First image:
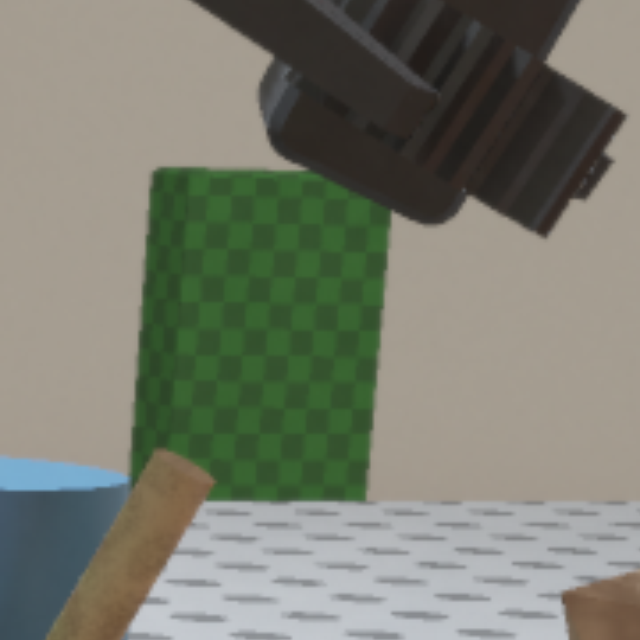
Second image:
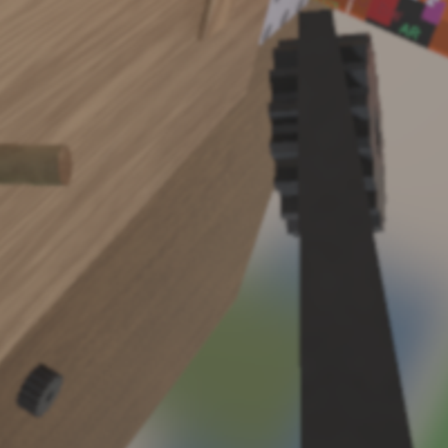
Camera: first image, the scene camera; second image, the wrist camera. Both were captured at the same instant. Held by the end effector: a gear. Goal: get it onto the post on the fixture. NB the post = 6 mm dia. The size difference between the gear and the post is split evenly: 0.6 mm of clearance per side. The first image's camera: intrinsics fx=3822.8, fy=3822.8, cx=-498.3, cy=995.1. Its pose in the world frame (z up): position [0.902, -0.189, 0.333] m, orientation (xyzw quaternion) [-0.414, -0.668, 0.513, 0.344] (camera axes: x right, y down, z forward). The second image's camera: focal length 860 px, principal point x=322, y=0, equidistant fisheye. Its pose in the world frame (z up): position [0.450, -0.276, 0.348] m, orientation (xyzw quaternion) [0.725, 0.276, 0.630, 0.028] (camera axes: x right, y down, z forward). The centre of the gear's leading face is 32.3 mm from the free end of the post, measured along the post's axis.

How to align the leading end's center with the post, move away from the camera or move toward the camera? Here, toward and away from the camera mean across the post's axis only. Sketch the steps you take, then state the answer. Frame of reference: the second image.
The second image: leading end at x=287, y=138, post at x=65, y=165
The first image: leading end at x=415, y=158, post at x=185, y=466
Let g be the gap along the axis, d the offset away from the second image's camera, and s the offset downward in the second image
s ≈ -3.7 mm
In the second image it looks 29.2 mm out along the axis: 0.94 g + 0.34 d + 0.01 s = 29.2
In the first image it looks 32.3 mm out along the axis: 0.98 g - 0.2 d = 32.3
Solving: g = 32.3 mm, d = -3.3 mm
So: Away
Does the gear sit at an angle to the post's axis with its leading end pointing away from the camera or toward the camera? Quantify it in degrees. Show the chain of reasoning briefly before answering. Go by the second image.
If it were straight, the gear would be seen about 85° from end-on
It's seen about 80° from end-on
Its tail end leans 85 - 80 = 5° toward the camera, so its leading end points away from the camera
So: 5 degrees away
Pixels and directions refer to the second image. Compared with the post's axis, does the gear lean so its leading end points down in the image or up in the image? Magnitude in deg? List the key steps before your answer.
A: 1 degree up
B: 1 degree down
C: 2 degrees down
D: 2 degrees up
Leading end at x=287, y=138
10 mm back along its center line: x=362, y=133
If it were straight, that would be at x=362, y=136
The difference has a component of 3.2 px up in the image
At about 7.53 px/mm, that's 3.2 / 7.53 = 0.4 mm
Its tail end leans asin(0.4 / 10) = 2° that way, so its leading end points down in the image
So: C
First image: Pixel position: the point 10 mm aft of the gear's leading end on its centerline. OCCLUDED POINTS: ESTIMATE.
x=481, y=55
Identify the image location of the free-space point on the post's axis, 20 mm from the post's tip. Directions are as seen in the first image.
x=301, y=267
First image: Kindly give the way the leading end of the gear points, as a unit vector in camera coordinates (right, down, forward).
[-0.49, 0.81, 0.32]
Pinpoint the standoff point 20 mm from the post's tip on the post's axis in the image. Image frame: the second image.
x=201, y=166
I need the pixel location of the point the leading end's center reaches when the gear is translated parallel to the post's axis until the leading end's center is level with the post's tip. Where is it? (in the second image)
x=57, y=139
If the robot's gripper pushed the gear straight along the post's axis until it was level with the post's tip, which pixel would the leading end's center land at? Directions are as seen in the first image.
x=224, y=480
